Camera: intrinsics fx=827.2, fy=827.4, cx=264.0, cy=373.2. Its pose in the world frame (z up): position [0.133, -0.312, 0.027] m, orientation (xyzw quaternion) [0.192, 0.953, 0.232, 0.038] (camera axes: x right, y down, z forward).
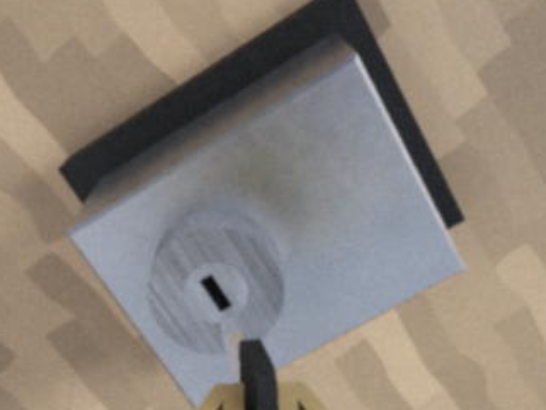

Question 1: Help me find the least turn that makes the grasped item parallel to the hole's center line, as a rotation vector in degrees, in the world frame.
[1, 10, 0]
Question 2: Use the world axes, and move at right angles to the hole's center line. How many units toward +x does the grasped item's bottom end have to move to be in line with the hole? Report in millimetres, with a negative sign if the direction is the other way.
+0.1
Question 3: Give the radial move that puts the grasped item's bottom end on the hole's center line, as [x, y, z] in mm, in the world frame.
[0.1, -5.9, 0.0]
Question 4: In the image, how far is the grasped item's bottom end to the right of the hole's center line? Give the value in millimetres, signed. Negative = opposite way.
+2.9
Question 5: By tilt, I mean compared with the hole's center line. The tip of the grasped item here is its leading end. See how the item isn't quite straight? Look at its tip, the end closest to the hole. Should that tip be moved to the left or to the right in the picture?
Right
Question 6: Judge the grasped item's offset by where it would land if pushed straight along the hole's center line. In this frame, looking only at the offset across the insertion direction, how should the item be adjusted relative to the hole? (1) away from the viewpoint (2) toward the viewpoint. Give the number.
2
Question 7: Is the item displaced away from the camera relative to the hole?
Yes
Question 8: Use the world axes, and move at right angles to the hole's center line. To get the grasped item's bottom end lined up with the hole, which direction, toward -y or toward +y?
-y
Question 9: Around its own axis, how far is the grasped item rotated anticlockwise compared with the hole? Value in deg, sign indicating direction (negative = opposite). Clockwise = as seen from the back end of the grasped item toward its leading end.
-30
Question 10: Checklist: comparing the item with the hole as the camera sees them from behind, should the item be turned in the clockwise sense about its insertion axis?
No
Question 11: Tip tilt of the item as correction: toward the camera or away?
As correction, the tip should be tilted 4° toward the camera.
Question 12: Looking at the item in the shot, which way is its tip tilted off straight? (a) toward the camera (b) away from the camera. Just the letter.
b
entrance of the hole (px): (215, 293)
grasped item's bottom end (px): (226, 326)
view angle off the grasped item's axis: 22°
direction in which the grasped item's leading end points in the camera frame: [-0.19, -0.40, 0.90]
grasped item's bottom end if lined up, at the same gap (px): (215, 302)
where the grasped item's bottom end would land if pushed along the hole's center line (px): (227, 316)
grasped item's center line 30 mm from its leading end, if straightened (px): (222, 393)
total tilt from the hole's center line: 10°
